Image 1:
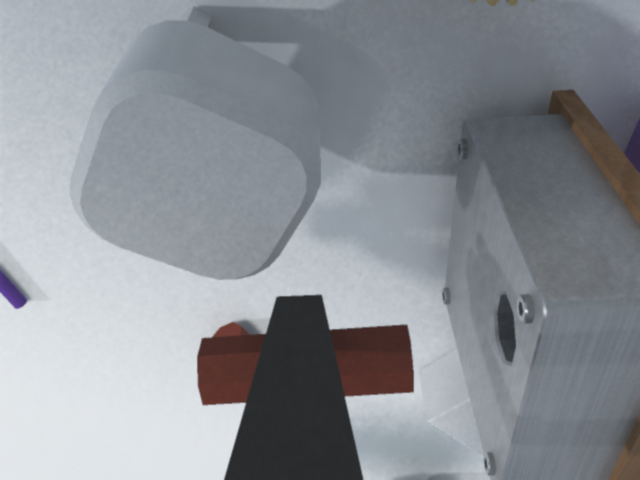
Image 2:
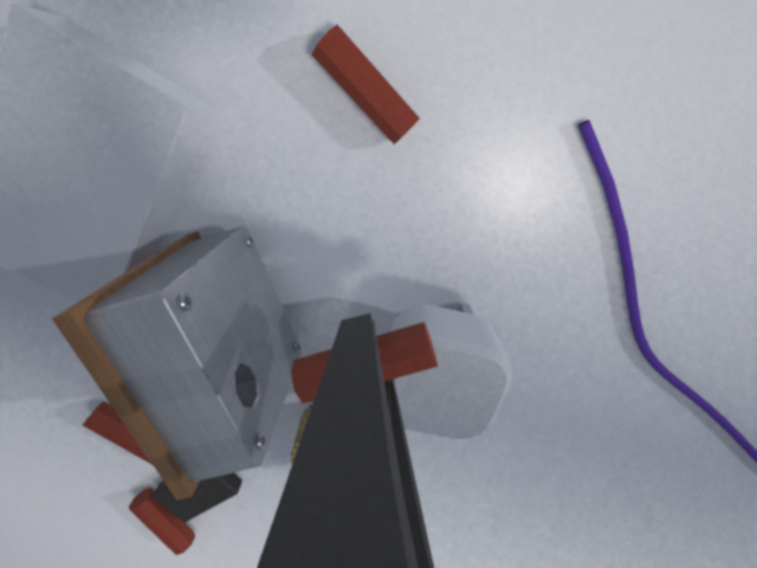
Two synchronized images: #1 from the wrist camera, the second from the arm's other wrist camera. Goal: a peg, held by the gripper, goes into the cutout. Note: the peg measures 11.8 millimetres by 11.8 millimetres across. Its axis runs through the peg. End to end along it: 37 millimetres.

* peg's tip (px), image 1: [409, 358]
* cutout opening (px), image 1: [504, 328]
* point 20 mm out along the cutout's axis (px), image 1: [396, 333]
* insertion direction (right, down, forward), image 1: [1.00, -0.05, -0.02]
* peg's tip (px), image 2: [301, 381]
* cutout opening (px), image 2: [247, 385]
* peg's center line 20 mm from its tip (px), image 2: [369, 361]
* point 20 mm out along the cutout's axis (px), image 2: [311, 368]
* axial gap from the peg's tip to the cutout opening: 18 mm
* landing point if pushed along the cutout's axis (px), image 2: [240, 396]
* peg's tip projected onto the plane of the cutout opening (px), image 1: [511, 353]
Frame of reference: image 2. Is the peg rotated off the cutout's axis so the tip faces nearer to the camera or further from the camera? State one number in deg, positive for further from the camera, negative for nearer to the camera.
+1
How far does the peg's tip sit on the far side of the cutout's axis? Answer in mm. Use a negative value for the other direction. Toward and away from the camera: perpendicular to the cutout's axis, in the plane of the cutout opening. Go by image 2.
-5
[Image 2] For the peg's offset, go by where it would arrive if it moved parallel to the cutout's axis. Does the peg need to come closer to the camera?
No.
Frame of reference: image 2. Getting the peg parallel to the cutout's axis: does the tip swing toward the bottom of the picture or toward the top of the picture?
up
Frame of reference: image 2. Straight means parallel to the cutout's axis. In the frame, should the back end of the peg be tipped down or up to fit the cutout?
down
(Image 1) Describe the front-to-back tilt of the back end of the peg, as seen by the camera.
Leaning away from the camera
